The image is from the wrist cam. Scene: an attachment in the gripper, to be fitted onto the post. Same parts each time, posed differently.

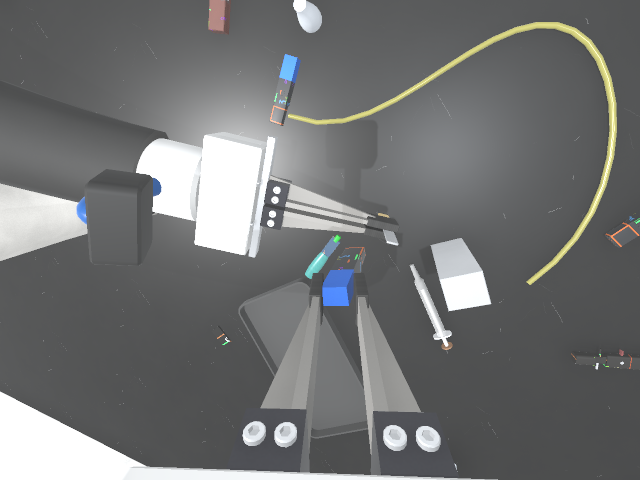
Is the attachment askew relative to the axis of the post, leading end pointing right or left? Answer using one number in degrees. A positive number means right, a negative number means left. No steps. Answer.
9

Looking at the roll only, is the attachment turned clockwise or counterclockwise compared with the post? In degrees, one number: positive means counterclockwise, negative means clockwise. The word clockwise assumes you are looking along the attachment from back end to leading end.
23
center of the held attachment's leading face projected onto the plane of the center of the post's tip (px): [355, 250]

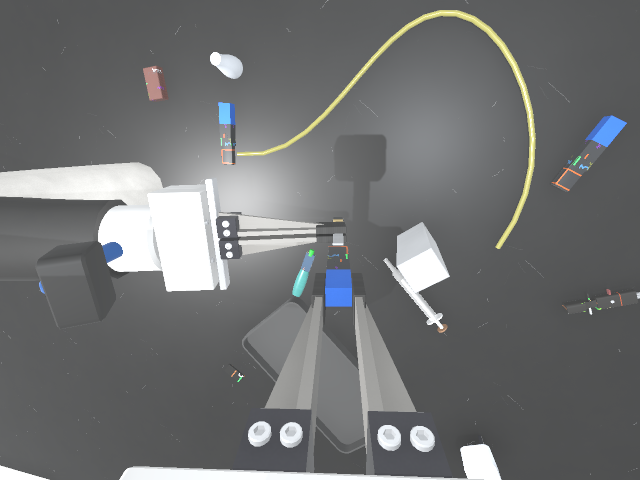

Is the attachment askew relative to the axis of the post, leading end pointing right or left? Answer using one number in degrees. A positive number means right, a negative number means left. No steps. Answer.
0

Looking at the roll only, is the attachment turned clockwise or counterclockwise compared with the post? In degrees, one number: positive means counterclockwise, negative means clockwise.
0
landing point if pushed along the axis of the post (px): [338, 244]

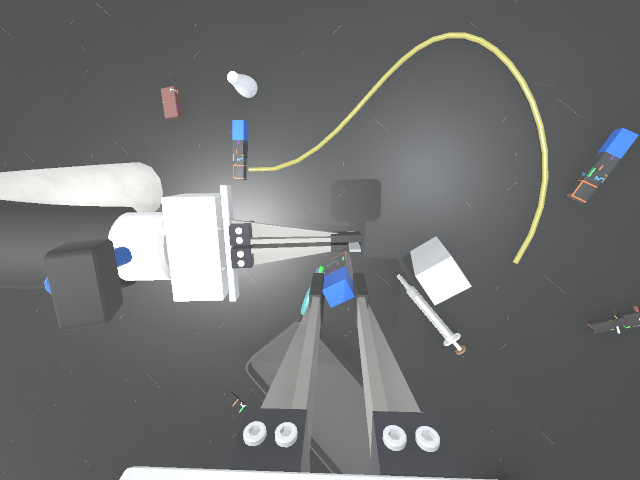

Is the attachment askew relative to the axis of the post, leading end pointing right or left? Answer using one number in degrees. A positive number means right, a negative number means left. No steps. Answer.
1

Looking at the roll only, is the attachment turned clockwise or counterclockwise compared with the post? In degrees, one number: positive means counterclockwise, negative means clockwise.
27
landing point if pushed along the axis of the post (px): [340, 257]

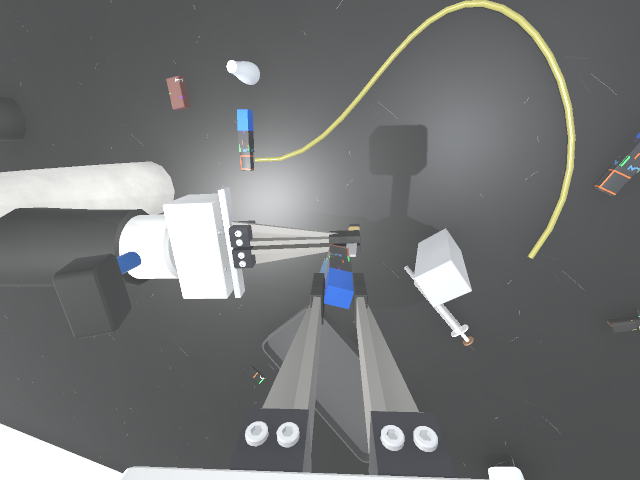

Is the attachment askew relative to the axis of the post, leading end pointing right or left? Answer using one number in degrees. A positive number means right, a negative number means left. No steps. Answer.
-5

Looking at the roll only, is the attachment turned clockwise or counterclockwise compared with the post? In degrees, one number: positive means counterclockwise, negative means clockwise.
-16
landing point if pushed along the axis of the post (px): [338, 248]

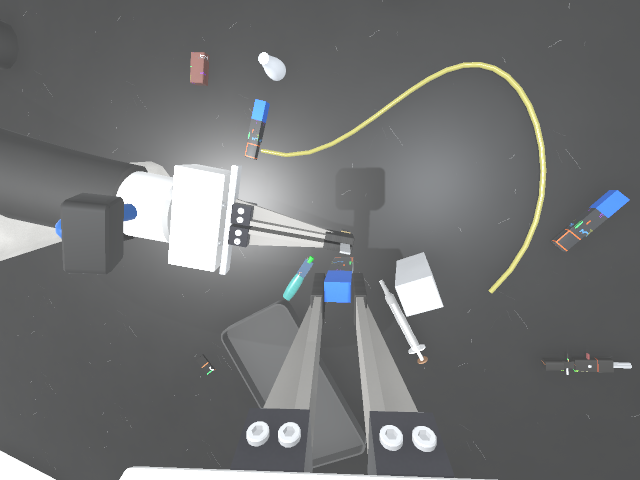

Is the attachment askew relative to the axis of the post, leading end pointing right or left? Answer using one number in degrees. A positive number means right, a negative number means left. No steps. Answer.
2

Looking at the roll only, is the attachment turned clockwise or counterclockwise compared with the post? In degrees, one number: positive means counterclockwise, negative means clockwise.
12
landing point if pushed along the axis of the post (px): [344, 254]

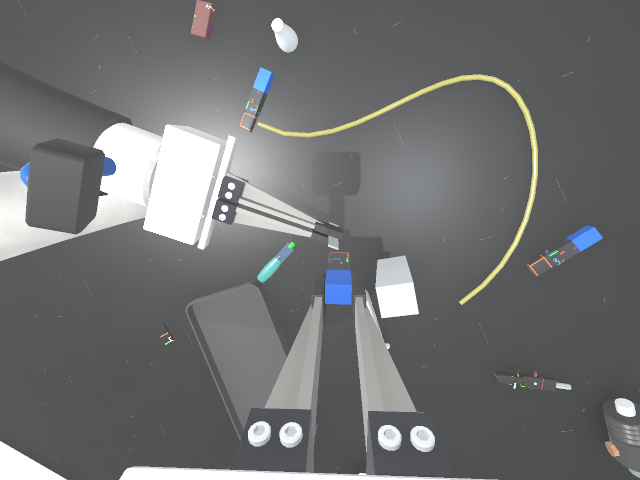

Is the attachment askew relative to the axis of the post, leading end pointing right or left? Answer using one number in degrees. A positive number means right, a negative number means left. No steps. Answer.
1

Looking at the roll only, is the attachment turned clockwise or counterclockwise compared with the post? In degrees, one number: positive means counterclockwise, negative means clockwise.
22
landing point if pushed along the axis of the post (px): [339, 250]
